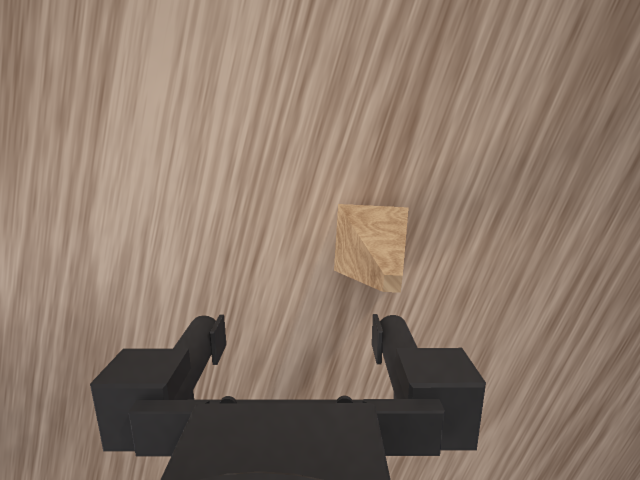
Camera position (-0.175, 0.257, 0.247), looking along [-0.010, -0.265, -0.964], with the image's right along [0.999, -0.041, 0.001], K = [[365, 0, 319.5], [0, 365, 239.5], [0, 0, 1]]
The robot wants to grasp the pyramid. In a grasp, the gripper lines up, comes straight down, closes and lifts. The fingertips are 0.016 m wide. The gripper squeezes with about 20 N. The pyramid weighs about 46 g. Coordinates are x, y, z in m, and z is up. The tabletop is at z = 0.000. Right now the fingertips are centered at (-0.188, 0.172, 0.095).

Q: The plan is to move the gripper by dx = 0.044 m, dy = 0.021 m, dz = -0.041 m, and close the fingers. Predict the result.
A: It's held firmly, and lifts cleanly.

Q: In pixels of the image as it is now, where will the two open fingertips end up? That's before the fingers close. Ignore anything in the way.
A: (317, 256) and (439, 255)

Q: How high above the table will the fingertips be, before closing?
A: 0.053 m

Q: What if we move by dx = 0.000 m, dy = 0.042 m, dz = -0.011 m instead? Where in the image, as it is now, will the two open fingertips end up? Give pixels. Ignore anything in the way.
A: (221, 235) and (368, 235)

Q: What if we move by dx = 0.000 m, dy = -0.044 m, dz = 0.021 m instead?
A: (224, 443) and (378, 442)
